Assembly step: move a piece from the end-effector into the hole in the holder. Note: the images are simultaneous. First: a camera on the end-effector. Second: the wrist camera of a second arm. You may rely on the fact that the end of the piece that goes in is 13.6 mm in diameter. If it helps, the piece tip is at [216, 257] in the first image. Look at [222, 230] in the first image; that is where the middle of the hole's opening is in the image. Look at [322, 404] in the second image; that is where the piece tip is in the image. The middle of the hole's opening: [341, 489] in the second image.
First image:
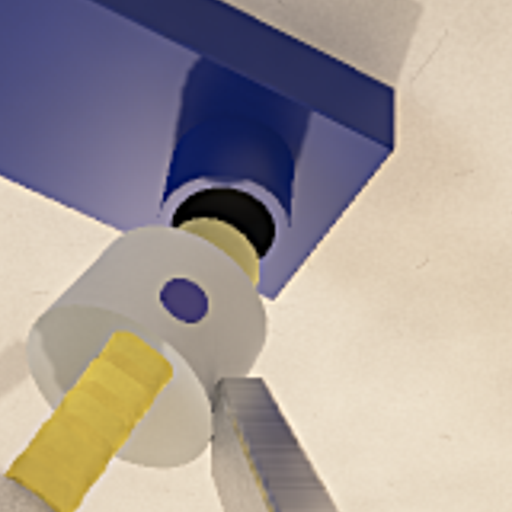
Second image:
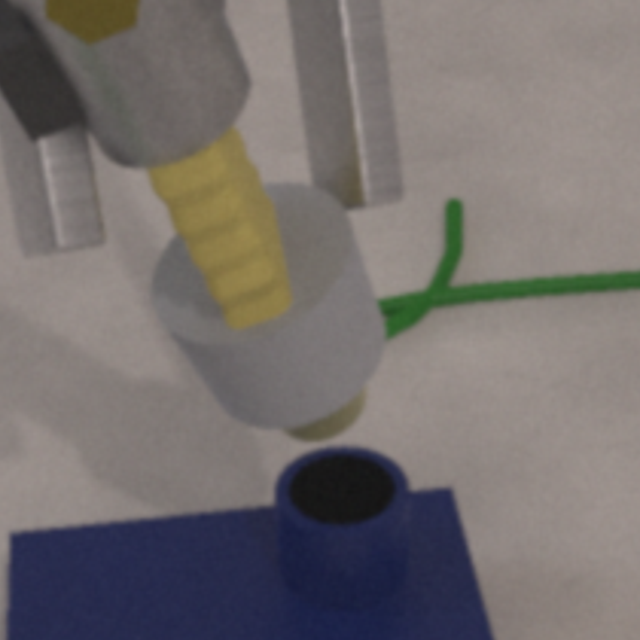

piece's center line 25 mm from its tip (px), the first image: [130, 371]
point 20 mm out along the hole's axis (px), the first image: [209, 321]
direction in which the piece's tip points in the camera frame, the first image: [0.51, -0.67, 0.55]
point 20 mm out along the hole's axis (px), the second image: [339, 376]
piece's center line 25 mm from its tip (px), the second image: [260, 281]
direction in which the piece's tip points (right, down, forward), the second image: [0.32, 0.50, 0.81]
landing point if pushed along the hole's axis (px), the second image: [324, 471]
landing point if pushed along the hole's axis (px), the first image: [224, 204]
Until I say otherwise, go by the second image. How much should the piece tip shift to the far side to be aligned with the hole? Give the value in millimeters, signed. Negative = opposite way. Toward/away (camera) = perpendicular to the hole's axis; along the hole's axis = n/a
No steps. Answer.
-4
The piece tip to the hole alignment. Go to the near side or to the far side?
near side
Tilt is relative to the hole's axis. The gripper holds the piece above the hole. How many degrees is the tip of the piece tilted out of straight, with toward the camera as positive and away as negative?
-11°
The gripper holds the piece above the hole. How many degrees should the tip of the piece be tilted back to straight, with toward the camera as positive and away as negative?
+11°
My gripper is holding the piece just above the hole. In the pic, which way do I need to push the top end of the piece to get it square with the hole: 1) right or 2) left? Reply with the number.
1
